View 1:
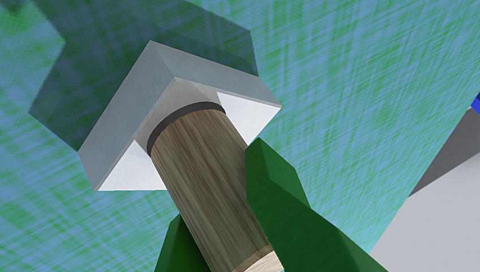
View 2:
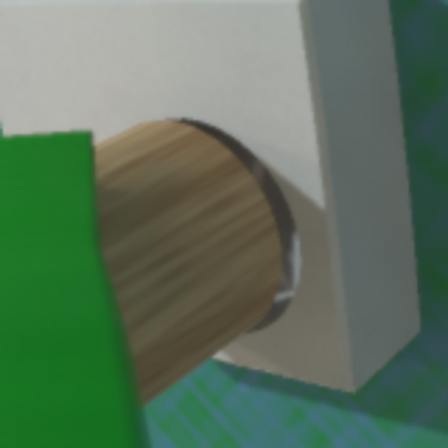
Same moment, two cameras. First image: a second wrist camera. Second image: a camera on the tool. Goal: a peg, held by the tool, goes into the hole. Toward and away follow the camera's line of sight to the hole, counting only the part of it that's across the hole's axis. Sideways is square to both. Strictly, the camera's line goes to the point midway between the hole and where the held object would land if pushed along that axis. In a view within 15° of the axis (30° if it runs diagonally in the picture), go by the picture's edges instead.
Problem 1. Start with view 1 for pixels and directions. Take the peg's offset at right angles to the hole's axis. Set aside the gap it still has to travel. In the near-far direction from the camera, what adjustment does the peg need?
Move it nearer the camera.

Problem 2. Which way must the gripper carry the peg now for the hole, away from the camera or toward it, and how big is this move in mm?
Toward the camera, 1.0 mm.
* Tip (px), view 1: (189, 137)
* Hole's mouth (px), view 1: (188, 134)
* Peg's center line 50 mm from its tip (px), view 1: (264, 258)
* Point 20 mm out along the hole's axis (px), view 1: (214, 177)
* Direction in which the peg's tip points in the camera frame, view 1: [-0.50, -0.71, 0.49]
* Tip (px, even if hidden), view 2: (193, 226)
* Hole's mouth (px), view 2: (203, 229)
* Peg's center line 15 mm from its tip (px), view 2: (118, 271)
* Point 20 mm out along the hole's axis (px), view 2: (101, 291)
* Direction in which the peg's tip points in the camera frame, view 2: [0.69, -0.32, 0.64]
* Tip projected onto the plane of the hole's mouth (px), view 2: (198, 223)
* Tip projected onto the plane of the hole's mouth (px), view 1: (188, 135)

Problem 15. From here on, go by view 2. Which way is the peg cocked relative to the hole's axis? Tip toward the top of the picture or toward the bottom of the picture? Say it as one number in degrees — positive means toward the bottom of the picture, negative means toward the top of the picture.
0

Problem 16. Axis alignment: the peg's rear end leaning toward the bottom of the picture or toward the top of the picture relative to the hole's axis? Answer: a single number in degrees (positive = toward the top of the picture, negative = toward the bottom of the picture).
0

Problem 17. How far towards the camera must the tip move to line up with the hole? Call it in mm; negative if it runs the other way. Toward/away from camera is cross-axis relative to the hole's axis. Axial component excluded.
0.2

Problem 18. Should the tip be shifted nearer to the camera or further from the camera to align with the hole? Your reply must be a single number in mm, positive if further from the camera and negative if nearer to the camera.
-0.2
